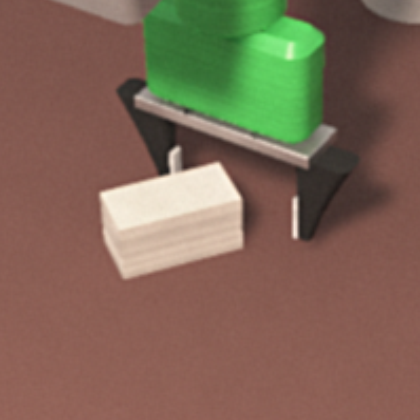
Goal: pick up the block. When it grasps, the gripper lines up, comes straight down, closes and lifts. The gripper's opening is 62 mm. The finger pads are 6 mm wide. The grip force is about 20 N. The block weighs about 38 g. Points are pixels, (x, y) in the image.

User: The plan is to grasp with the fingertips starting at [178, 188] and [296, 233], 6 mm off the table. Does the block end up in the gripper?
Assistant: No
